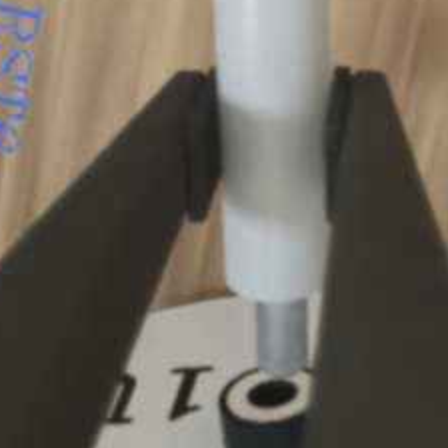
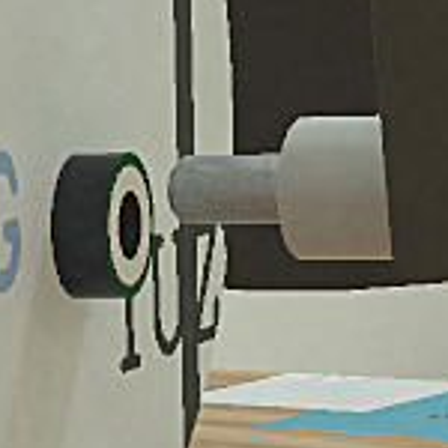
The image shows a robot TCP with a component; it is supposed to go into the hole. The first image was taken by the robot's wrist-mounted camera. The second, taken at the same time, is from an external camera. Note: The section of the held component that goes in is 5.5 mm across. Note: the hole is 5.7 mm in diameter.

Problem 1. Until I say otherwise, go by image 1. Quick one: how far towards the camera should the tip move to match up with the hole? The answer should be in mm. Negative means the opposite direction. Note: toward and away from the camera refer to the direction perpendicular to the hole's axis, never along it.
-3
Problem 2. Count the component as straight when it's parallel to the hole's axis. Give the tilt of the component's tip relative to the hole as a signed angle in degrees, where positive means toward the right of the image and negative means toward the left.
-4.1°
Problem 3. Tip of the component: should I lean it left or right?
Right.
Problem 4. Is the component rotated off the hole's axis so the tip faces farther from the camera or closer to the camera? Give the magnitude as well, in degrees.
farther, 0.9°
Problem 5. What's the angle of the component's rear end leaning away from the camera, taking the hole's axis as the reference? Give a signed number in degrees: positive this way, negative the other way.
-0.9
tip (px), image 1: (283, 368)
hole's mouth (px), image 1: (272, 393)
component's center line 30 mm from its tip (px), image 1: (275, 102)
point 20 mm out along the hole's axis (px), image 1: (253, 226)
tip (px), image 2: (177, 190)
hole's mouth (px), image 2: (129, 225)
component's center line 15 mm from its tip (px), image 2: (350, 188)
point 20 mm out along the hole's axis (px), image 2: (363, 222)
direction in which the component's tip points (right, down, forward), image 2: [-0.87, -0.08, 0.49]
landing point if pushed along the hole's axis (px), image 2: (119, 191)
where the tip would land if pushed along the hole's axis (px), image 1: (287, 409)
